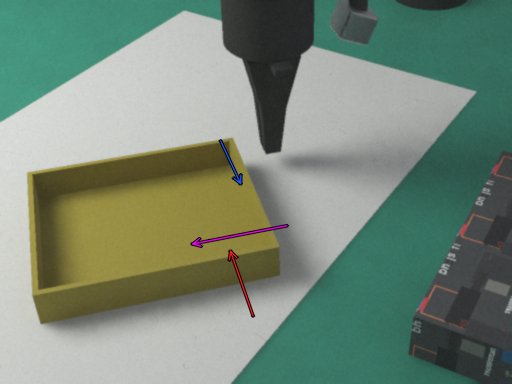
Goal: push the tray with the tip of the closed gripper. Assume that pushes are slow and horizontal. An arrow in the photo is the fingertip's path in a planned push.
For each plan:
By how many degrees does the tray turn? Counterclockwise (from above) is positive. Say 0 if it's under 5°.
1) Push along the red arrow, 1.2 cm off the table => 10
